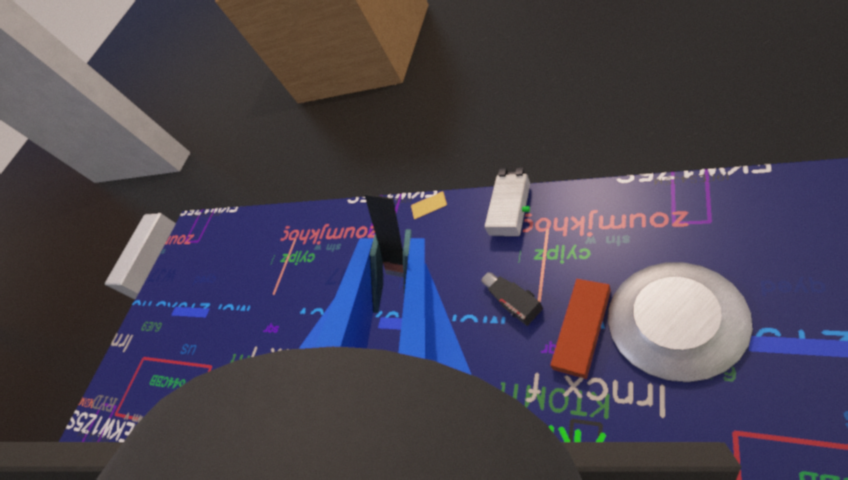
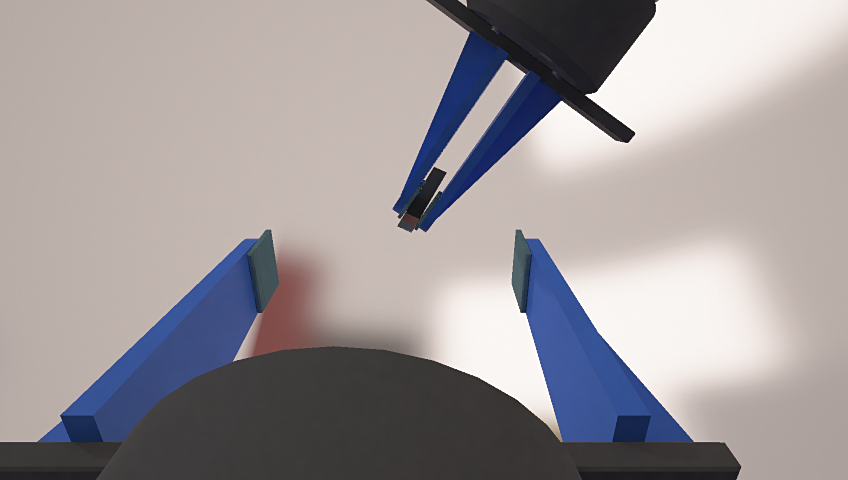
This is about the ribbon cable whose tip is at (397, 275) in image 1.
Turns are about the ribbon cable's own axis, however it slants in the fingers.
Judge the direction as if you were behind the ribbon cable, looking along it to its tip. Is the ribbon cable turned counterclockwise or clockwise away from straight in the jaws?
Clockwise

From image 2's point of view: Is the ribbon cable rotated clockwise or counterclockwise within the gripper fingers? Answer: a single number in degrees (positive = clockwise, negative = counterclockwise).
-12

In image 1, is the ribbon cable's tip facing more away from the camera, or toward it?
Away
